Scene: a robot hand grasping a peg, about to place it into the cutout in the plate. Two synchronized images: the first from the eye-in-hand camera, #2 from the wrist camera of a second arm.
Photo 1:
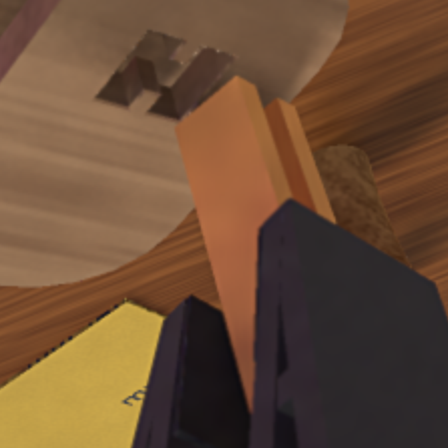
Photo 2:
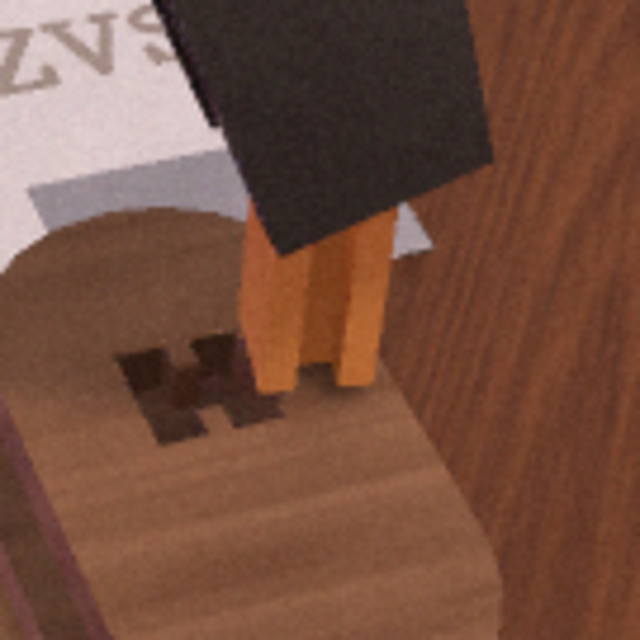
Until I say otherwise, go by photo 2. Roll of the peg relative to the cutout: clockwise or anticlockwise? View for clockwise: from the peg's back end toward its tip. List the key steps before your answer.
Across its tip, its midline runs from (248, 355) to (360, 346)
Matched to the cutout, that would run from (251, 363) to (356, 339)
So it's rolled about 11° clockwise
So: Clockwise
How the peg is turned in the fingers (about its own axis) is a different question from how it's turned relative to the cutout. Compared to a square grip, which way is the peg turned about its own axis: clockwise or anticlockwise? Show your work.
Across its tip, its midline runs from (248, 355) to (360, 346)
Square in the fingers, that would run from (250, 361) to (357, 341)
So it's rolled about 9° clockwise
So: Clockwise
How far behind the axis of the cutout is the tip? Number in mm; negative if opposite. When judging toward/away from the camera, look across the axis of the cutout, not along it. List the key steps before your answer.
Photo 2: tip at (304, 351), cutout at (198, 384)
Photo 1: tip at (234, 115), cutout at (165, 78)
Let g be the gap along the axis, d the offset away from photo 2's camera, and s the offset to the right in photo 2
s ≈ 8.2 mm
In photo 2 it looks 3.4 mm out along the axis: 0.71 g + 0.71 d - 0.02 s = 3.4
In photo 1 it looks 5.7 mm out along the axis: 0.75 g - 0.24 d + 0.61 s = 5.7
Solving: g = 1.9 mm, d = 3.1 mm
So: +3.1
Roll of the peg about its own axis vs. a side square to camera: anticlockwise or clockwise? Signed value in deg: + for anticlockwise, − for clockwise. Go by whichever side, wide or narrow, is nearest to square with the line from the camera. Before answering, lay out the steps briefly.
Across its tip, its midline runs from (248, 355) to (360, 346)
Square to the camera, that would run from (247, 344) to (361, 358)
So it's rolled about 16° anticlockwise
So: +16
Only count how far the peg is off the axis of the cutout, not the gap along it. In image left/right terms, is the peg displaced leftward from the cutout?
No
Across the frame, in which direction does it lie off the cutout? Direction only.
right
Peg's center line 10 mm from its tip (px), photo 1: (257, 188)
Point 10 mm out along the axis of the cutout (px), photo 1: (185, 152)
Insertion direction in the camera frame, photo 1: [-0.27, -0.69, 0.68]
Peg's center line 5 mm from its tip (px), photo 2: (309, 306)
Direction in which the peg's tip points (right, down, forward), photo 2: [-0.01, 0.69, 0.73]
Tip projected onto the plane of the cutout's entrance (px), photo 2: (302, 367)
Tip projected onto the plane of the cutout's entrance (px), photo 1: (230, 102)
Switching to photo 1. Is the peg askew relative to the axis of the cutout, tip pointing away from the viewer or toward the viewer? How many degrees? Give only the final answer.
0°
